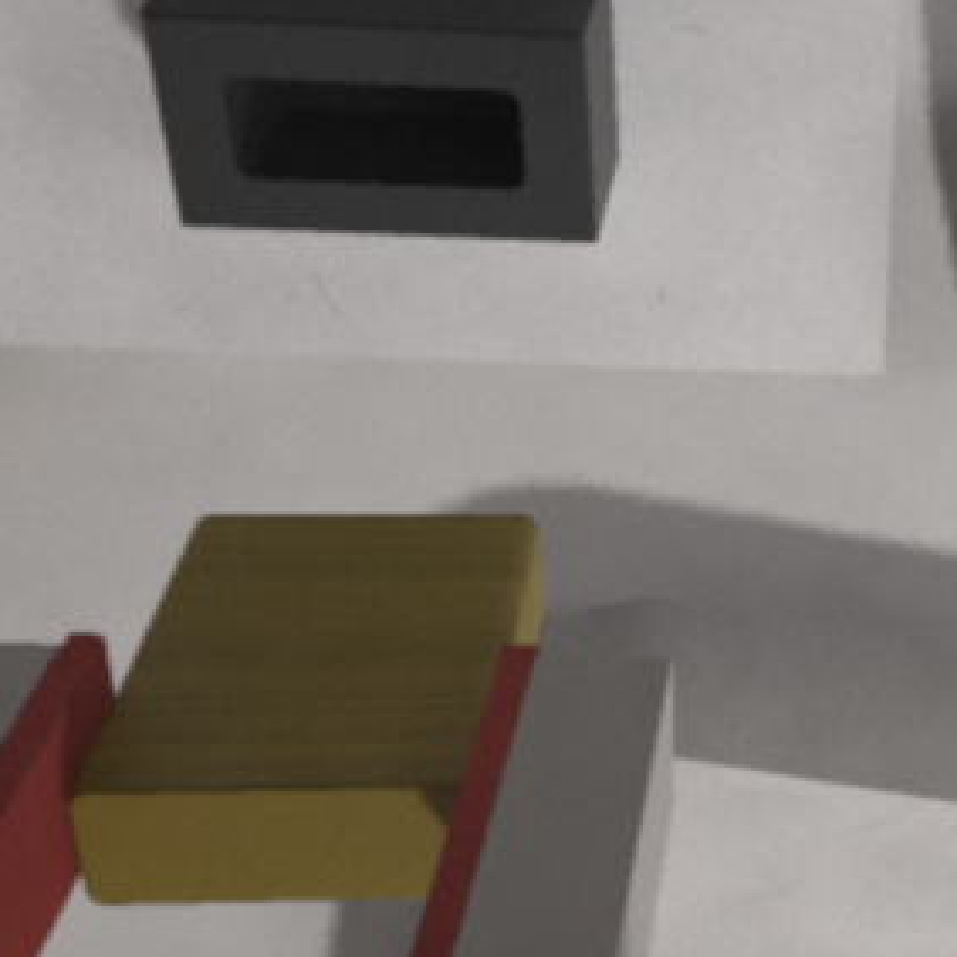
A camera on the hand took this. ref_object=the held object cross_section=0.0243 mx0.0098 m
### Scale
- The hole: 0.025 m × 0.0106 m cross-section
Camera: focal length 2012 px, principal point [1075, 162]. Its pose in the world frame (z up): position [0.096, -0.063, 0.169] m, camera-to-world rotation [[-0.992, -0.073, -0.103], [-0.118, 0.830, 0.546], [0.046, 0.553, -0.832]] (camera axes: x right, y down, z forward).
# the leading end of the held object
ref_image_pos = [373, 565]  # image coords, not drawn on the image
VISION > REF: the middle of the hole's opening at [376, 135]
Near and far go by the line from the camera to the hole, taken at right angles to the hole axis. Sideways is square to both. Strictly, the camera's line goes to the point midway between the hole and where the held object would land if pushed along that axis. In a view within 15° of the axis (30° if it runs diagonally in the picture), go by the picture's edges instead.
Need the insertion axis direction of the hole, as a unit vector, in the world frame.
[0.00, 0.00, -1.00]
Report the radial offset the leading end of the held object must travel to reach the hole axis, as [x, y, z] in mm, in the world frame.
[8.5, -11.2, 0.0]
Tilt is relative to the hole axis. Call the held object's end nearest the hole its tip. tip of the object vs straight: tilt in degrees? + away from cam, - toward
+7°
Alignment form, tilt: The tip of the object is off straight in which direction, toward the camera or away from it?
The tip is off straight by 7° away from the camera.
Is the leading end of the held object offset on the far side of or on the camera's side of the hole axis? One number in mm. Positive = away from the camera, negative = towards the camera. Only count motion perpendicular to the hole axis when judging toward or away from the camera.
+8
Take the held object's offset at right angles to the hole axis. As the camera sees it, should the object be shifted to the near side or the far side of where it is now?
the near side
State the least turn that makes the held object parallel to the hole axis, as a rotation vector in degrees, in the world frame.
[-7, 3, 0]
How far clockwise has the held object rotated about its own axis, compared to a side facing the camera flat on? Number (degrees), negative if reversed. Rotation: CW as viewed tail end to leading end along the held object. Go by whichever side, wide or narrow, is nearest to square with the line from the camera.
-18
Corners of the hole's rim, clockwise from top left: [219, 76], [519, 90], [527, 191], [237, 178]
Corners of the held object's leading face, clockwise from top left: [193, 511], [539, 511], [544, 616], [209, 619]
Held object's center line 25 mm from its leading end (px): [291, 816]
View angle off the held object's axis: 40°
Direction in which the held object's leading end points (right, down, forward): [-0.10, -0.45, 0.88]
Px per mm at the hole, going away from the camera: 9.3
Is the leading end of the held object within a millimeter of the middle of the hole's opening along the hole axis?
No
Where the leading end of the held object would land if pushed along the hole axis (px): [481, 246]
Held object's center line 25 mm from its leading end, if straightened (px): [277, 849]
